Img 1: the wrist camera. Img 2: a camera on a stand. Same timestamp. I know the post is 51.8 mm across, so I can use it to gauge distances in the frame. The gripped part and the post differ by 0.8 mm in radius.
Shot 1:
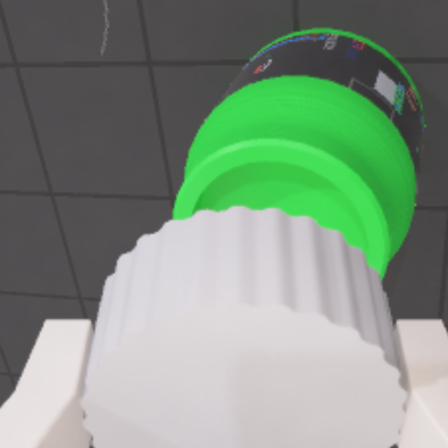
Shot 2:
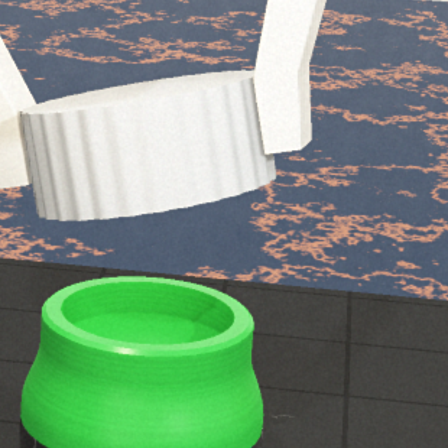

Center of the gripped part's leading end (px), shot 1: (244, 323)
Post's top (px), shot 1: (276, 245)
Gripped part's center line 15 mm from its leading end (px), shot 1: (244, 379)
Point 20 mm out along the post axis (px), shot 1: (257, 294)
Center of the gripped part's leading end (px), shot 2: (156, 194)
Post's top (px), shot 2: (147, 311)
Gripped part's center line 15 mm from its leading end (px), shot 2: (146, 132)
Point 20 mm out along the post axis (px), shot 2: (152, 233)
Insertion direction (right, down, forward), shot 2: [-0.05, 0.96, 0.28]
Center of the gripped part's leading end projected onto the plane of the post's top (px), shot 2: (149, 311)
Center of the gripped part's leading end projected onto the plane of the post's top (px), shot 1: (275, 246)
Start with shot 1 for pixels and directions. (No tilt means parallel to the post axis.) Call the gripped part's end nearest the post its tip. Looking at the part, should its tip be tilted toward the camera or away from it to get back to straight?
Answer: away
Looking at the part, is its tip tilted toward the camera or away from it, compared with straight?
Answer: toward
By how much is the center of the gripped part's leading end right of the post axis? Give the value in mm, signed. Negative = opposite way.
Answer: -0.2
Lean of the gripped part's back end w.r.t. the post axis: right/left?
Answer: Right
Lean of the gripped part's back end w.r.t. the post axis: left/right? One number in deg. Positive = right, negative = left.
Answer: 15
